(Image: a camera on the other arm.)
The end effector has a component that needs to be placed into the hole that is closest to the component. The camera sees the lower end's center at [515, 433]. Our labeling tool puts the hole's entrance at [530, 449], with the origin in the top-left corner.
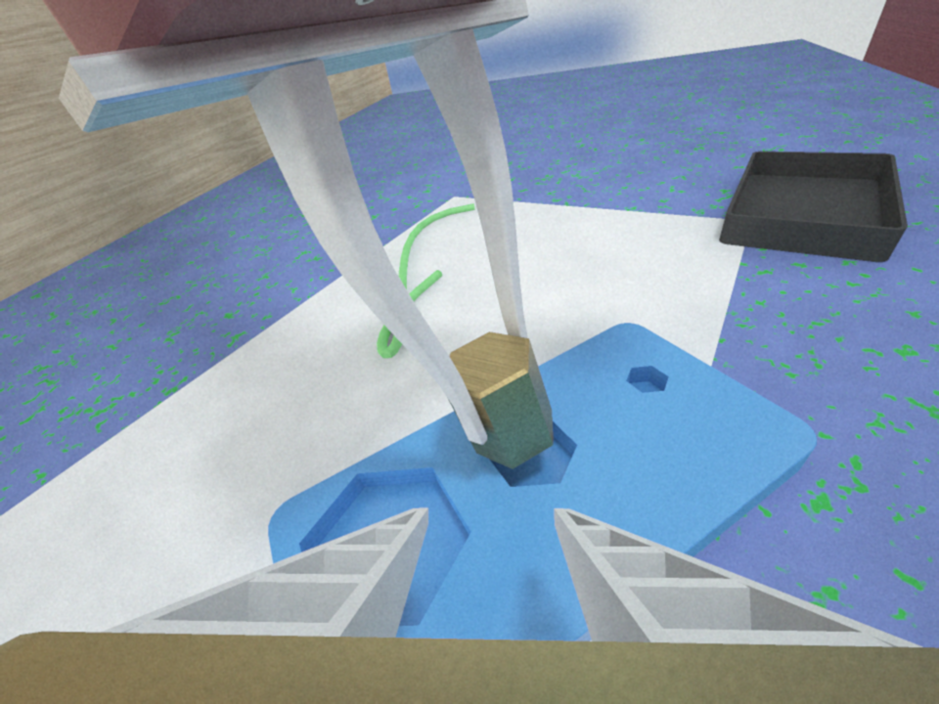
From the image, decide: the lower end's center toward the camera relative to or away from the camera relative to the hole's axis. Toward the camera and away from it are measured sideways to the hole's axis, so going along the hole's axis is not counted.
Away
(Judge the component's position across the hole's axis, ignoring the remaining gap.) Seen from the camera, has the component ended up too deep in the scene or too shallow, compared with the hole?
Too deep
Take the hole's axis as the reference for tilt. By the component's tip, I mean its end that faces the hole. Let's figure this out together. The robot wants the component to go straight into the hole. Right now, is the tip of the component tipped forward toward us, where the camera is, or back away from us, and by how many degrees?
Forward toward us, 3 degrees.
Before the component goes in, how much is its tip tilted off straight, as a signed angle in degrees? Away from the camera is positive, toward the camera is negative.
-3°
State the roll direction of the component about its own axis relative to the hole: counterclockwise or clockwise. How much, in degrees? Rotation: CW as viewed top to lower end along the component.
Counterclockwise, 23°
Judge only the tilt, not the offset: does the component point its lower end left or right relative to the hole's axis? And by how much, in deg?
Right, 11°
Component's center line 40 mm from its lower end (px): [486, 362]
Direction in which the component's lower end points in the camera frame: [0.33, 0.75, 0.57]
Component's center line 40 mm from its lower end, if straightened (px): [507, 363]
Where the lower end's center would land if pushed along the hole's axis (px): [516, 440]
